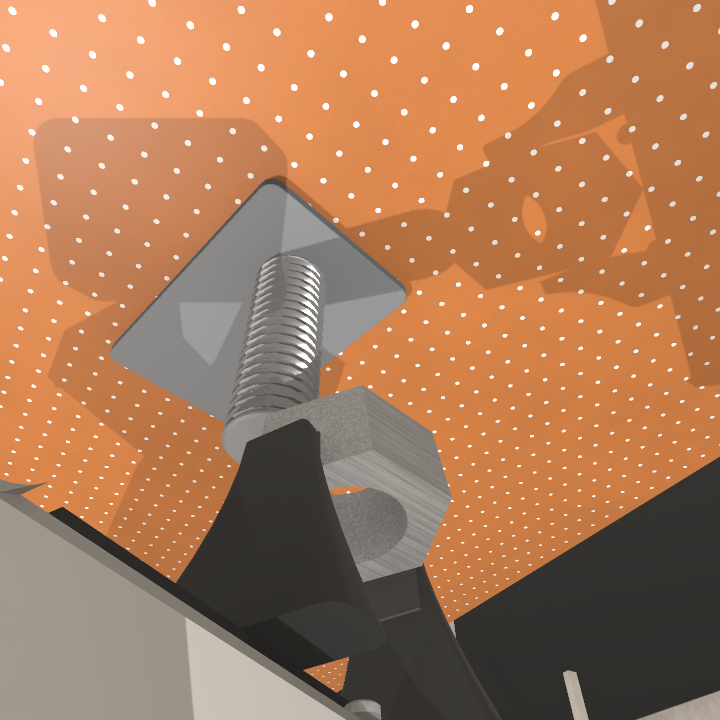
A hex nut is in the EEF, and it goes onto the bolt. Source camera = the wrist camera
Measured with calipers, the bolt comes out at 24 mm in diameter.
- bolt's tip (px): [268, 445]
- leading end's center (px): [341, 458]
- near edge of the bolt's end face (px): [268, 416]
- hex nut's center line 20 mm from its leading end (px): [348, 526]
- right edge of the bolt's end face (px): [312, 448]
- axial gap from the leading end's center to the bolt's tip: 6.8 mm
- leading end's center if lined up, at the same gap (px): [265, 468]
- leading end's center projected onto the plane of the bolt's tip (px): [342, 436]
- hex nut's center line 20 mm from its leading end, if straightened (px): [340, 534]
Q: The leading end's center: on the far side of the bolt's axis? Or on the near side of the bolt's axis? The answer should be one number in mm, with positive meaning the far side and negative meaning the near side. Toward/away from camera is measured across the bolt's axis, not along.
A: -5.6
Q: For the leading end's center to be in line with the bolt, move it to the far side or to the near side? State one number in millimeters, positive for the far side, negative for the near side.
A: 5.6
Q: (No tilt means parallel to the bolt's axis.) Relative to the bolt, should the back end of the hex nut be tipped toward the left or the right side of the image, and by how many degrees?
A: Toward the left side, 4 degrees
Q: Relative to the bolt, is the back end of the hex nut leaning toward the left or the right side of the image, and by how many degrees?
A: Toward the right side, 4 degrees
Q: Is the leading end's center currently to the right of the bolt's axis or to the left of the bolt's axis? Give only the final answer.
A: right
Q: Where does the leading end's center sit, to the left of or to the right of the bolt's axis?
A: right
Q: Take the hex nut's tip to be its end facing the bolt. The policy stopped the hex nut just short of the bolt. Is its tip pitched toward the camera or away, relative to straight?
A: Its tip is pitched away from the camera.
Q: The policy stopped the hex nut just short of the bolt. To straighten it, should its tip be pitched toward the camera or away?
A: Its tip should be pitched toward the camera.
